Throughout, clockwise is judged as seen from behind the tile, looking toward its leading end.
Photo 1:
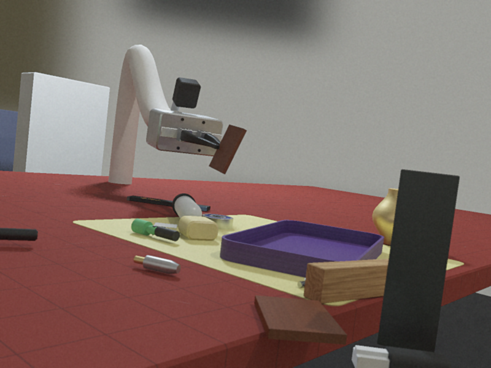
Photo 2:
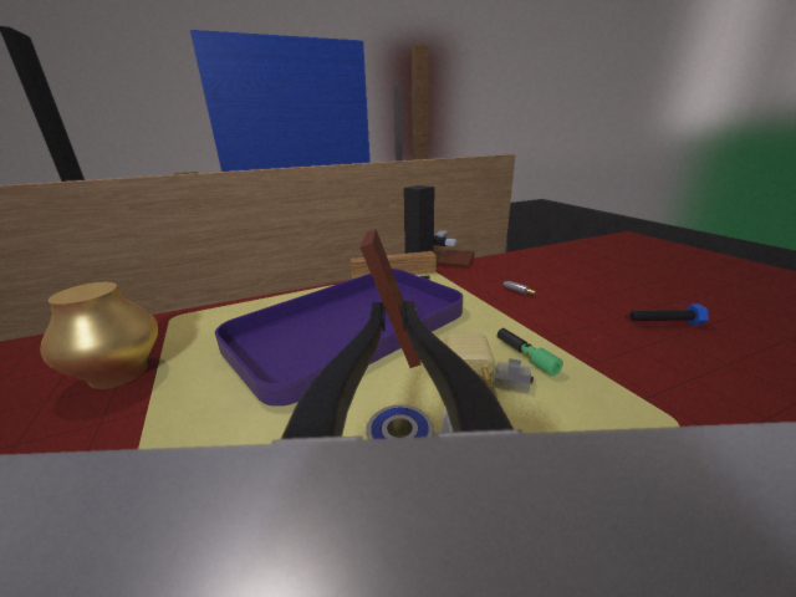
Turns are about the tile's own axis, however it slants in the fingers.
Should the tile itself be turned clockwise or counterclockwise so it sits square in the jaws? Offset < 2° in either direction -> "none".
Clockwise
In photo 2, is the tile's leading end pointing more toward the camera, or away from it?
Away
